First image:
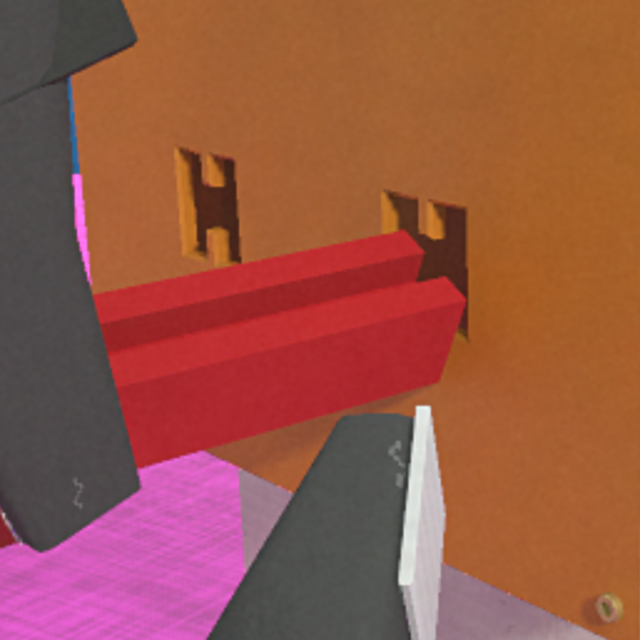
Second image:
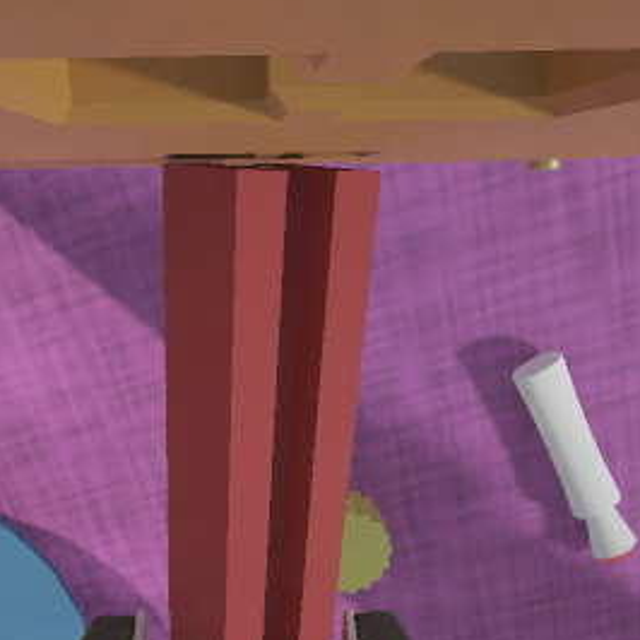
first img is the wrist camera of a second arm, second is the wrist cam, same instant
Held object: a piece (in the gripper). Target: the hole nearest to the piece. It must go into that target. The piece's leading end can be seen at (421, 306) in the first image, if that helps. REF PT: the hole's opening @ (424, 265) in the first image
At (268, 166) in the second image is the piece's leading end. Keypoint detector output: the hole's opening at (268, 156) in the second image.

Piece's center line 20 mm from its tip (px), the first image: (301, 336)
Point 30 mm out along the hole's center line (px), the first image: (240, 298)
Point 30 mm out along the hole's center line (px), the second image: (267, 471)
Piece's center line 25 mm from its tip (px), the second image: (257, 416)
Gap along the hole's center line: 0.1 cm
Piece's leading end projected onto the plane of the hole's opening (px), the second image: (268, 157)
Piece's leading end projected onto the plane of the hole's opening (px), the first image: (426, 305)
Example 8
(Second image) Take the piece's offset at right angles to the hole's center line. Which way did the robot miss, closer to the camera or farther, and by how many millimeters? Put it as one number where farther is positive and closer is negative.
+6 mm
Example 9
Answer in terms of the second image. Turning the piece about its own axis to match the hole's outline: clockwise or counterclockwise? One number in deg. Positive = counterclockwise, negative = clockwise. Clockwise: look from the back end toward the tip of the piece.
29
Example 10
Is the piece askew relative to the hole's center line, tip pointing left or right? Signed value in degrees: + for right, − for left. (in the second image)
3
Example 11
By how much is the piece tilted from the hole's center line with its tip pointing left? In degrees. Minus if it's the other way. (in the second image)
-3
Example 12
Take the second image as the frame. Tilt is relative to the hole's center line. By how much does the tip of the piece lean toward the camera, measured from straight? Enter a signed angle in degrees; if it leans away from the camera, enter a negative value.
3°
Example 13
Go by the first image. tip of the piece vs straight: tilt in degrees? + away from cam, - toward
-3°
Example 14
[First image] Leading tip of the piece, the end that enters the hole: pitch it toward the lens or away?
Away
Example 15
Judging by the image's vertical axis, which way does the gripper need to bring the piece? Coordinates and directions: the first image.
Up
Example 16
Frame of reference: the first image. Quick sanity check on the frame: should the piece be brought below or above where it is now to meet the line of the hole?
Above
